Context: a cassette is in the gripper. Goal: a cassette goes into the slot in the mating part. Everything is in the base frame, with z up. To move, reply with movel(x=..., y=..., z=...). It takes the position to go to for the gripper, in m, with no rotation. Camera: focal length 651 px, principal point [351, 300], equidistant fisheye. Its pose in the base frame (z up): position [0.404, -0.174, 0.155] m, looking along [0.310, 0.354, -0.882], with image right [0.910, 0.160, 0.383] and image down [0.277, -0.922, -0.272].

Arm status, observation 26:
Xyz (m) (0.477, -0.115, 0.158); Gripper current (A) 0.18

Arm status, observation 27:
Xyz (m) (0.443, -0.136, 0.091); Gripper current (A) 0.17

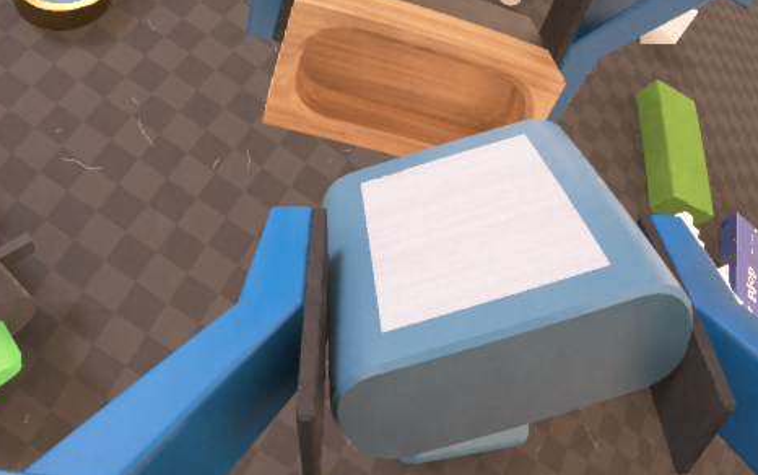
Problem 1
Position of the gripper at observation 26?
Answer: (0.477, -0.115, 0.158)
